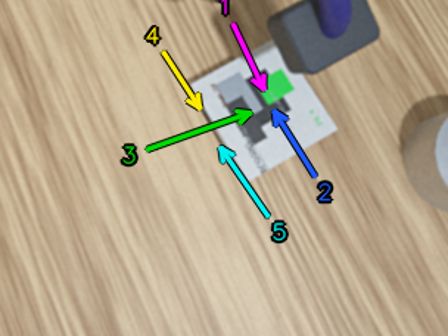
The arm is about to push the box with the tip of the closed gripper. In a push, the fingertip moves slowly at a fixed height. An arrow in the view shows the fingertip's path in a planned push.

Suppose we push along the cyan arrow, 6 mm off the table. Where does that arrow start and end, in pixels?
From (267, 215) to (221, 148)

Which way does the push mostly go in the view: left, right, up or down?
up

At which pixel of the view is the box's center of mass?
(260, 110)

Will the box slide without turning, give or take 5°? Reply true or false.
false
